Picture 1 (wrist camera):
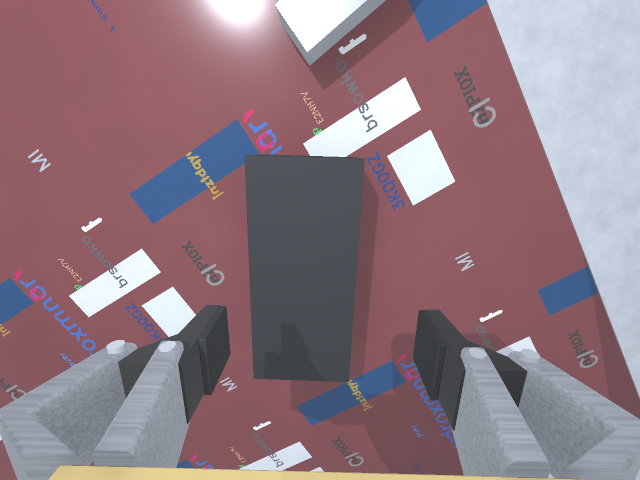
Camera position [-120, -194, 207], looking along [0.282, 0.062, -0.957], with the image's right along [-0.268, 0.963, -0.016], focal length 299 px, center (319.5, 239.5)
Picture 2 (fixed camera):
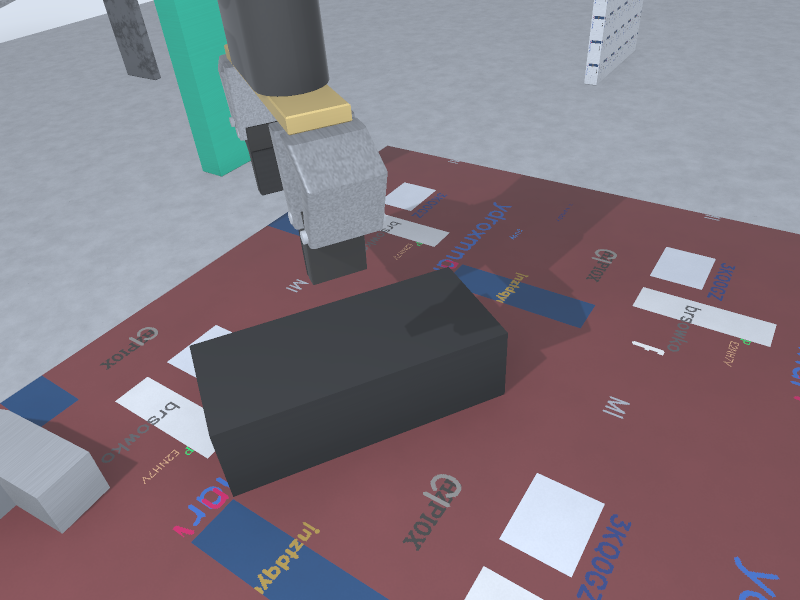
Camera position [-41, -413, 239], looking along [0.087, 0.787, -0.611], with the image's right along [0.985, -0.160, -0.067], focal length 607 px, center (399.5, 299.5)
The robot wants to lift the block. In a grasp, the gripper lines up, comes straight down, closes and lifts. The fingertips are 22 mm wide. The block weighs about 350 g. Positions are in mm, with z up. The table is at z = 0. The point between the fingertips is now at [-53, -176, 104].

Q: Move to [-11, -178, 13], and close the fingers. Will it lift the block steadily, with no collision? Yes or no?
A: Yes

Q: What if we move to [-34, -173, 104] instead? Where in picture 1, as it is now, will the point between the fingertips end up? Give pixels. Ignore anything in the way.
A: [317, 374]

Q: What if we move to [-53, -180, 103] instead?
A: [311, 329]

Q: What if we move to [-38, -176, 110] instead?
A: [310, 374]

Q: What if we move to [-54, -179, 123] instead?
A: [313, 363]

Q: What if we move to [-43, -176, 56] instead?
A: [317, 297]

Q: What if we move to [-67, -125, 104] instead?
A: [455, 334]

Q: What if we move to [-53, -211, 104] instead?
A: [235, 310]

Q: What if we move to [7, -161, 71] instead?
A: [320, 393]
